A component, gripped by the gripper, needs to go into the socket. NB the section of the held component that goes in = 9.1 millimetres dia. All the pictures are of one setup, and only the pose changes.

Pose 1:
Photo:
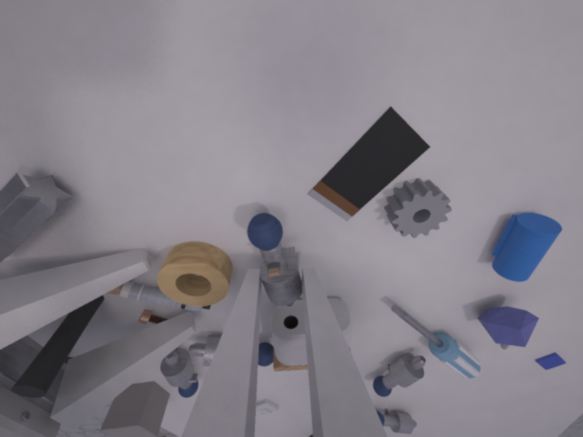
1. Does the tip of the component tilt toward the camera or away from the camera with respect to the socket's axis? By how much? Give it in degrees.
Toward, 1 deg

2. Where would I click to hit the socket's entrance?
[291, 322]

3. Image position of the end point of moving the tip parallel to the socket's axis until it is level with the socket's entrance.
[291, 319]

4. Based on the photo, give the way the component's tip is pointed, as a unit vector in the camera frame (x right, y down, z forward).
[0.20, 0.79, 0.58]

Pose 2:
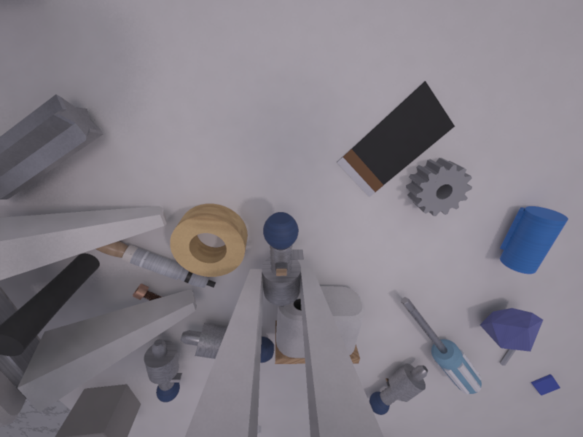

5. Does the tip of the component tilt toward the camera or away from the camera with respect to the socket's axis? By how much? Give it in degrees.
Away, 8 deg

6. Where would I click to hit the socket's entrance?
[301, 304]

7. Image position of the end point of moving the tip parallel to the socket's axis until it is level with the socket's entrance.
[281, 303]

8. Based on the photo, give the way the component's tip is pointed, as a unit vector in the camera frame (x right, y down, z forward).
[-0.01, 0.80, 0.60]

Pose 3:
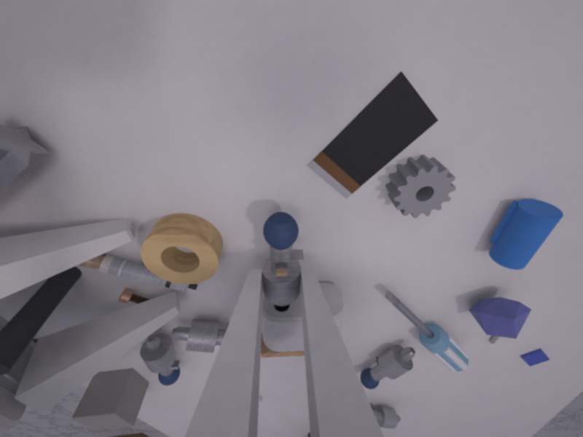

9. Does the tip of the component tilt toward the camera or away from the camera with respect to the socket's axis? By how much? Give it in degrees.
0 deg

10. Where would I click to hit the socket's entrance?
[281, 305]

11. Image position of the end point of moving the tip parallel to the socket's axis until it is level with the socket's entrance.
[281, 305]

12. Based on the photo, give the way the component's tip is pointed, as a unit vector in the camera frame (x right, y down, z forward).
[-0.01, 0.80, 0.60]

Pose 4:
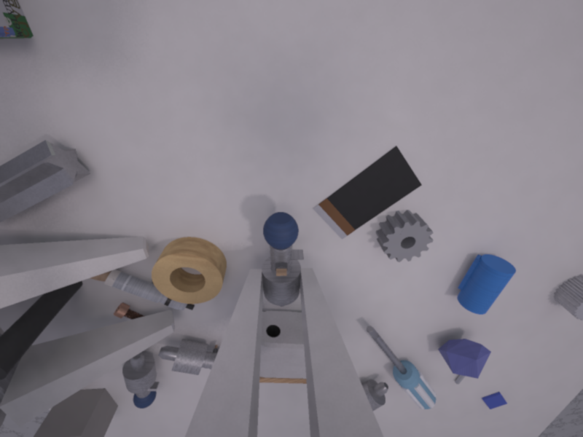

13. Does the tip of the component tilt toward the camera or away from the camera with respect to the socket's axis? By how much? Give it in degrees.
Away, 7 deg

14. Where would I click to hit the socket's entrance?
[273, 331]

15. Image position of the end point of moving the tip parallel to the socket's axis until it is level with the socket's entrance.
[276, 331]

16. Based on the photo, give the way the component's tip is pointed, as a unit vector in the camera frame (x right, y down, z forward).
[-0.01, 0.80, 0.60]

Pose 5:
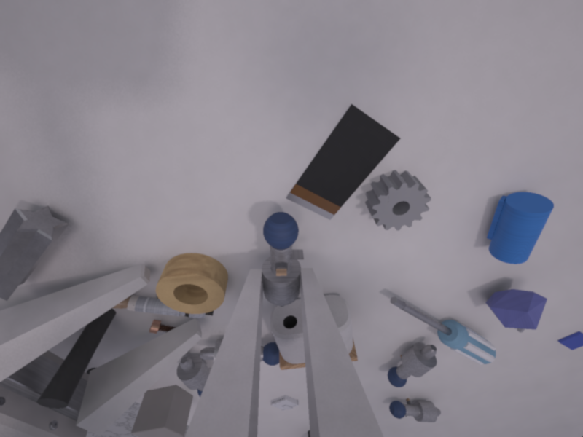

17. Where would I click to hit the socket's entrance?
[290, 322]

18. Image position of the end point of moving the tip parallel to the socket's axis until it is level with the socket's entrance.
[288, 322]

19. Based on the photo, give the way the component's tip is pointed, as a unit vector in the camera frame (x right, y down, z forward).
[-0.01, 0.80, 0.60]

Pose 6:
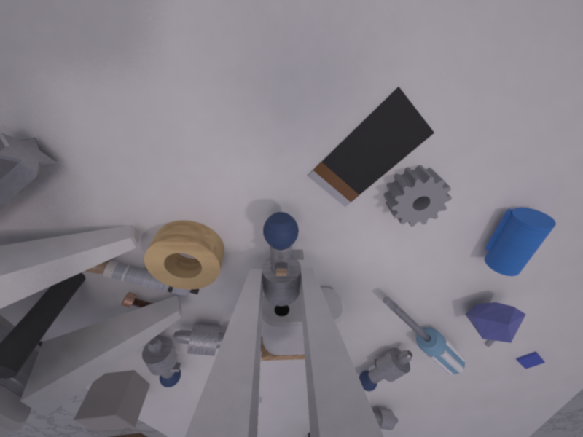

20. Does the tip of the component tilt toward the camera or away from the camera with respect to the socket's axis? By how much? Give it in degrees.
0 deg

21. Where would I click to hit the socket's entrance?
[281, 309]

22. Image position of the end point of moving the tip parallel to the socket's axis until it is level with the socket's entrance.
[281, 310]

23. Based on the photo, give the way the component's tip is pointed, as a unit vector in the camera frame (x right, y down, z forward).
[-0.01, 0.80, 0.60]

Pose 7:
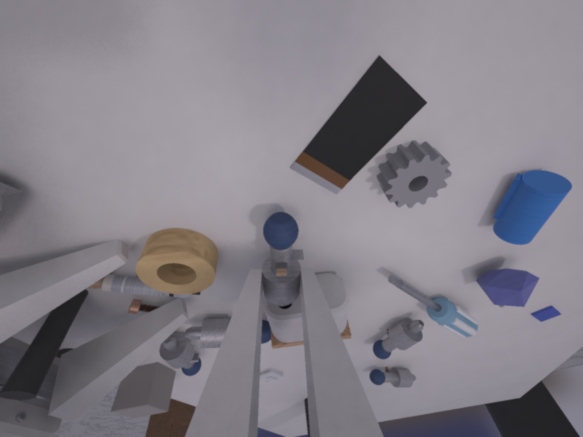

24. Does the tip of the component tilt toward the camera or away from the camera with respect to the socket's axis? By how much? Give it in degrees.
Toward, 6 deg

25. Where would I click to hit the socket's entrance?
[285, 301]

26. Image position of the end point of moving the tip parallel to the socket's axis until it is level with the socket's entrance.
[282, 304]

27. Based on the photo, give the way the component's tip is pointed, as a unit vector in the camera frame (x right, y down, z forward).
[-0.01, 0.80, 0.60]

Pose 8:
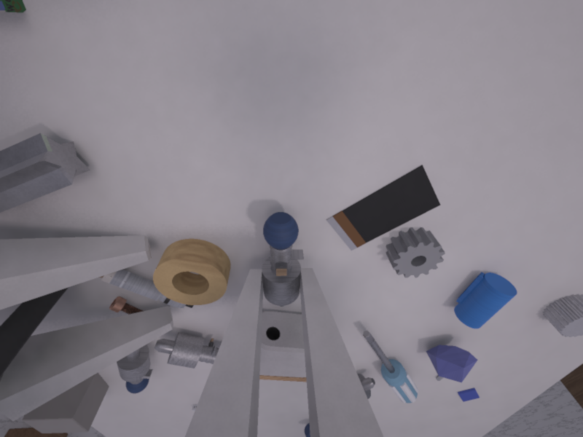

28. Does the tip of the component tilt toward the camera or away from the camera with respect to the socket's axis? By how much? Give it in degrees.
Away, 4 deg

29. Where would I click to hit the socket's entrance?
[273, 333]

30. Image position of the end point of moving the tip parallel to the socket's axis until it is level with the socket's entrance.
[273, 328]

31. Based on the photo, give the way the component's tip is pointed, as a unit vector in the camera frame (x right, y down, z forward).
[-0.01, 0.80, 0.60]
